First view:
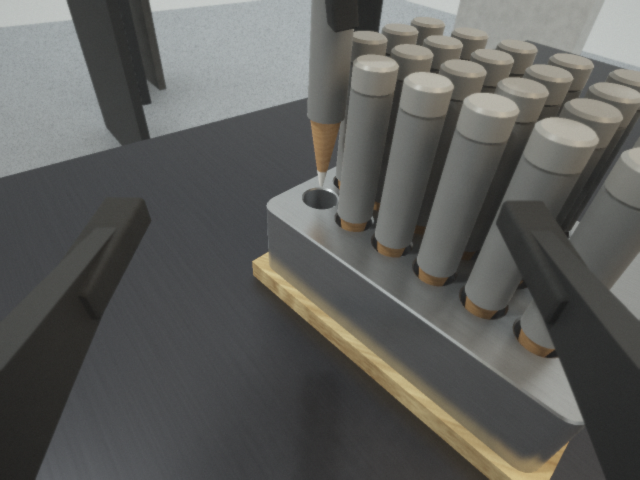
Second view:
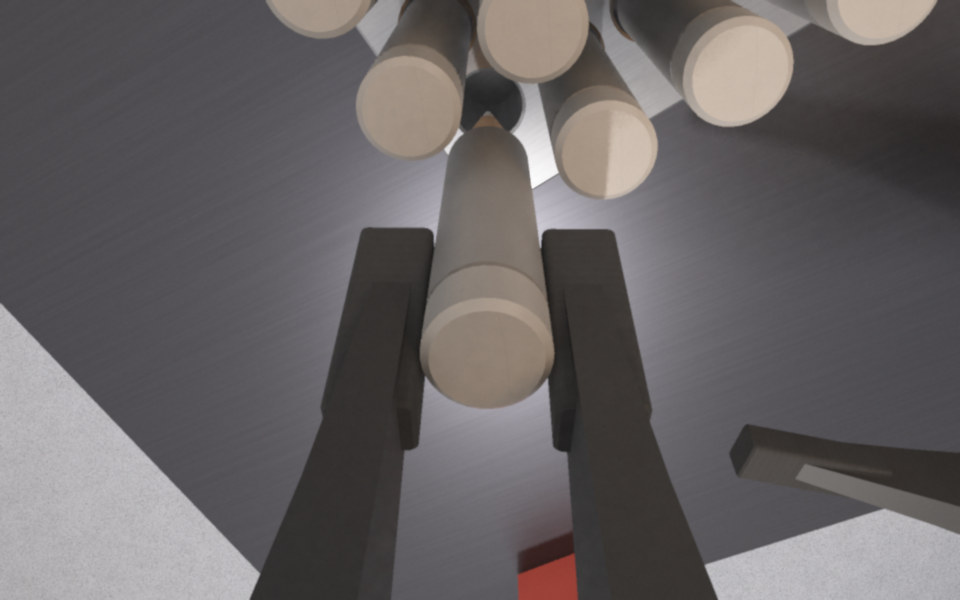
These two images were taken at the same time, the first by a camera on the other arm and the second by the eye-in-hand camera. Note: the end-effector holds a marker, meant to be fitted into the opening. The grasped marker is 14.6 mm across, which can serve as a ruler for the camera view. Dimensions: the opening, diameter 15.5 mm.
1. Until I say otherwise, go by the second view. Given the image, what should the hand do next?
It's lined up and straight, so slide it straight in.
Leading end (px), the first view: (321, 185)
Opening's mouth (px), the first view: (320, 198)
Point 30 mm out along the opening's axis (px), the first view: (324, 136)
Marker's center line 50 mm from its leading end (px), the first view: (329, 68)
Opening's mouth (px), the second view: (488, 106)
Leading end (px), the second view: (488, 114)
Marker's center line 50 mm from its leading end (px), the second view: (487, 204)
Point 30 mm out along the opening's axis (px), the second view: (488, 149)
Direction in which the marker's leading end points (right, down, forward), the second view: [0.01, -0.50, 0.86]
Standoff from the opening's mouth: 6.5 mm
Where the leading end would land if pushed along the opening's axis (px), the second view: (488, 106)
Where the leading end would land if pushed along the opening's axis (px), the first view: (320, 197)
